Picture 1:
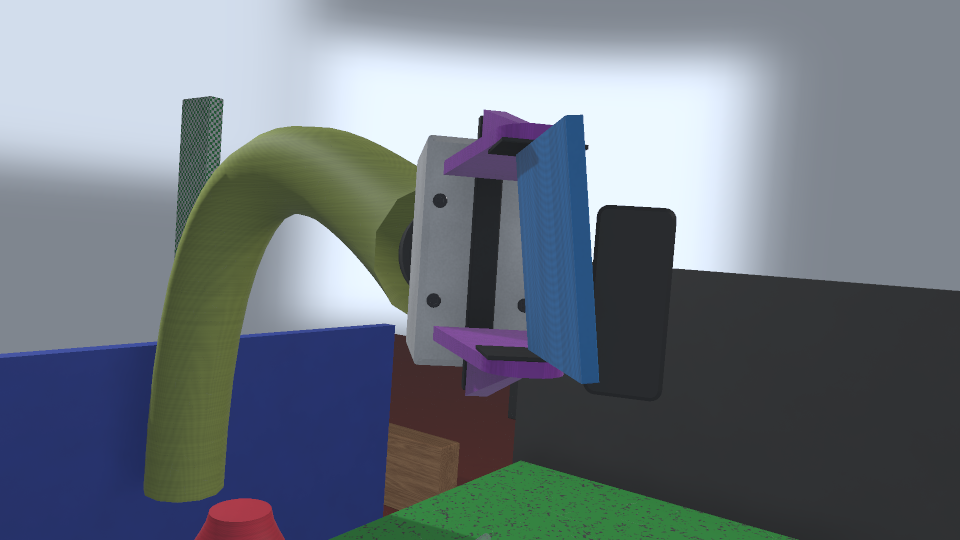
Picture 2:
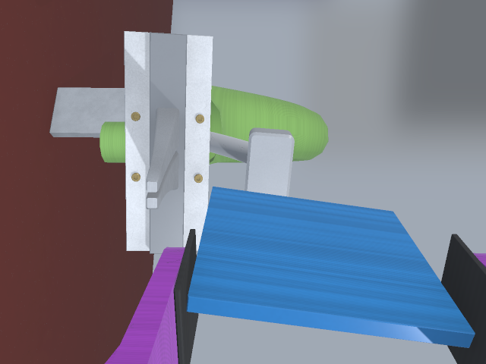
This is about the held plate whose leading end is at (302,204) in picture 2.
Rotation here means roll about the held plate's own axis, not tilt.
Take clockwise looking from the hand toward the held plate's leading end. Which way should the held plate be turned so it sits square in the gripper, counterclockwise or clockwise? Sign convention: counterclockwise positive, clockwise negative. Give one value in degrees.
7
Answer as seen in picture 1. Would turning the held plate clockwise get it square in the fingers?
Yes
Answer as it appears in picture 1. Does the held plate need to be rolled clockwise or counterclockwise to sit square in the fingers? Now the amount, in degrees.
Clockwise, 7 deg
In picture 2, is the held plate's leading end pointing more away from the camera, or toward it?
Away
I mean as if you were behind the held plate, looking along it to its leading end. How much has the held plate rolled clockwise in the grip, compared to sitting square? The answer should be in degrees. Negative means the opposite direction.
7
